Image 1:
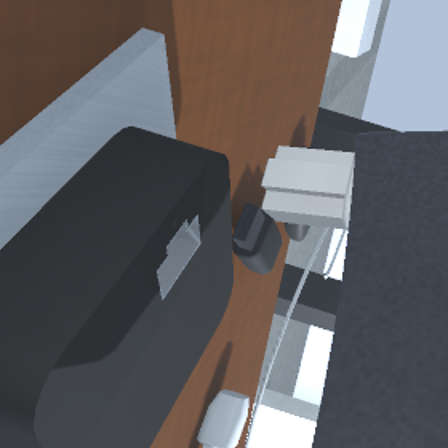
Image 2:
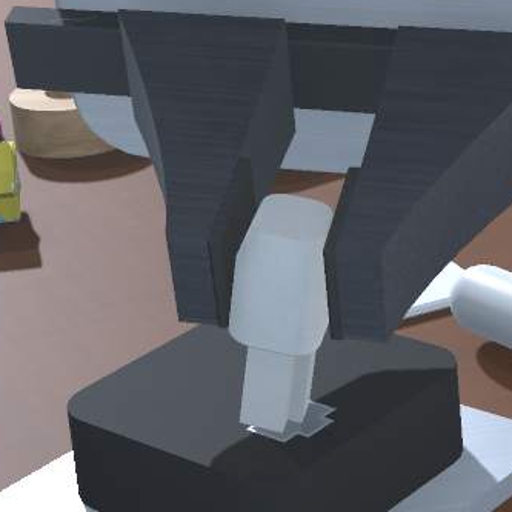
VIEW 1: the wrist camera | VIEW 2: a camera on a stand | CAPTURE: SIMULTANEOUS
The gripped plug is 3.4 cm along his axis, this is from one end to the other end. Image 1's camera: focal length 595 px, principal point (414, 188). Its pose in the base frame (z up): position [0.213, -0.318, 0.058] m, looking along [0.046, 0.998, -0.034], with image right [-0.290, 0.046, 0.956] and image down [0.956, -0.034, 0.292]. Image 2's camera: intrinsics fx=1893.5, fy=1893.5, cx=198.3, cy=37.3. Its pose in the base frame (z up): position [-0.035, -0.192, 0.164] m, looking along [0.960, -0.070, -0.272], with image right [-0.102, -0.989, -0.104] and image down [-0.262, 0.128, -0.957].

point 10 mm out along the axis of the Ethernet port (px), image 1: (236, 274)
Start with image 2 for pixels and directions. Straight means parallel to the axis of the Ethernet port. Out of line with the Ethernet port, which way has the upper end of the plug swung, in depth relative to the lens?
Toward the lens
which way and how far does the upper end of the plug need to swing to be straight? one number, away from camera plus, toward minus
+11°
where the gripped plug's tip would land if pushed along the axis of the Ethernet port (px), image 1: (216, 165)
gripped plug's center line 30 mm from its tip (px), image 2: (290, 238)
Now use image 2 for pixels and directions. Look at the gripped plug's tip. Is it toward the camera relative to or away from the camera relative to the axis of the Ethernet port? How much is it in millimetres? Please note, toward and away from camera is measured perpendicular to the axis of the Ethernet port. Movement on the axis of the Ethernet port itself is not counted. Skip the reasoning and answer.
toward, 16 mm
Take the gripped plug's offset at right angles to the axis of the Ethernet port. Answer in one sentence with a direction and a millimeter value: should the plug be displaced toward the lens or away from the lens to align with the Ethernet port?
It should be displaced 16 mm away from the lens.
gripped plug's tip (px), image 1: (276, 183)
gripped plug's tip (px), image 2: (269, 406)
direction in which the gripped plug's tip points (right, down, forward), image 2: [-0.08, 0.89, 0.44]
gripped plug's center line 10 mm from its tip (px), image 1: (330, 189)
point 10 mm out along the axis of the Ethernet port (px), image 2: (285, 362)
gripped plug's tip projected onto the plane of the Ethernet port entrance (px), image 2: (276, 471)
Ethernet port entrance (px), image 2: (291, 419)
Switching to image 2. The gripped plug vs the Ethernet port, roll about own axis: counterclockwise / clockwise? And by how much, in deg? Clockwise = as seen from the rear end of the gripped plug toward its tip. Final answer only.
counterclockwise, 27 degrees
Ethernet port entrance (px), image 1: (180, 256)
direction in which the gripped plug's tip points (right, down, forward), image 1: [-0.97, -0.10, 0.21]
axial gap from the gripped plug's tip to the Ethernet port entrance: 11 mm
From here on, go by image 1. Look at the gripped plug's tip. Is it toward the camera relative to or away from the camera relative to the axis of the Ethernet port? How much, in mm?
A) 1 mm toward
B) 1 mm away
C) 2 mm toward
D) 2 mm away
D
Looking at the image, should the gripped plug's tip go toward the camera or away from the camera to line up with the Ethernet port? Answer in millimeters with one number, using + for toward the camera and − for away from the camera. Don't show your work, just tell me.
+2
